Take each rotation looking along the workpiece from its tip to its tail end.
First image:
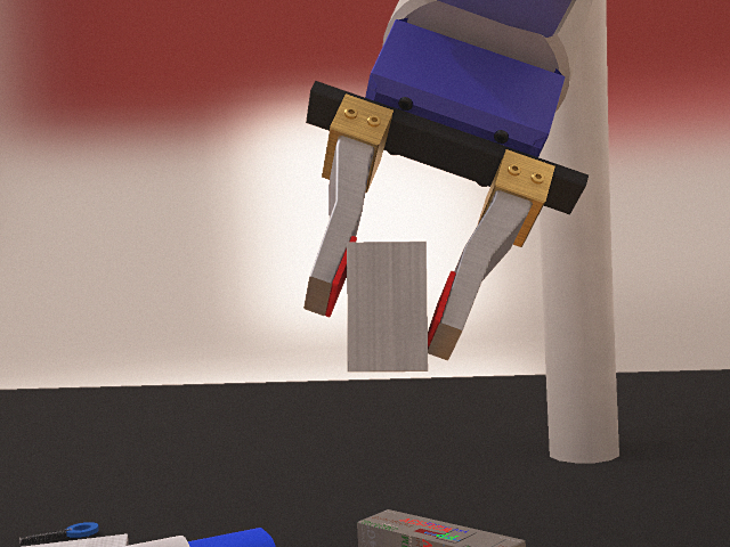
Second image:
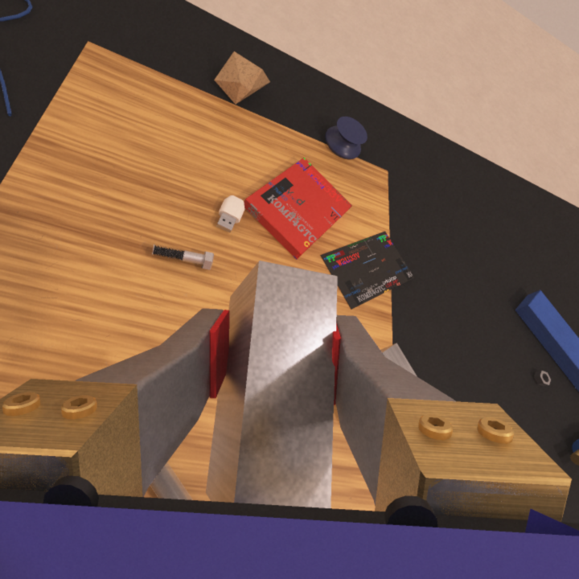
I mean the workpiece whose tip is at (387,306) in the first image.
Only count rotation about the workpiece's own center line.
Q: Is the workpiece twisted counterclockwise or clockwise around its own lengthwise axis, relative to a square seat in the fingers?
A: counterclockwise
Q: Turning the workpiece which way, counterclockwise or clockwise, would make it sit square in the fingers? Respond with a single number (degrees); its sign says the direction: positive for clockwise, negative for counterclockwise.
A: 20.2
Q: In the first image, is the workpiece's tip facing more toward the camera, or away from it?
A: toward
